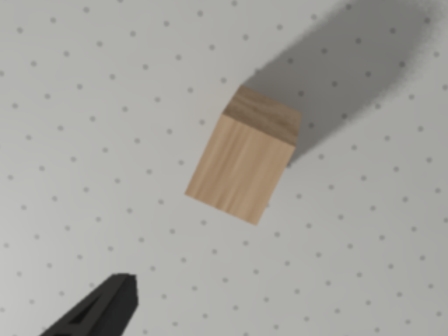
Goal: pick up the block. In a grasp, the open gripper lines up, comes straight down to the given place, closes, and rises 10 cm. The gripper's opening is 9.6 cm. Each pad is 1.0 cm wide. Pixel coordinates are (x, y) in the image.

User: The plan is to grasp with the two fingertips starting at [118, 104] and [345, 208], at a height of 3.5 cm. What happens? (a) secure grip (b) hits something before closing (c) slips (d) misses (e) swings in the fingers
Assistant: a
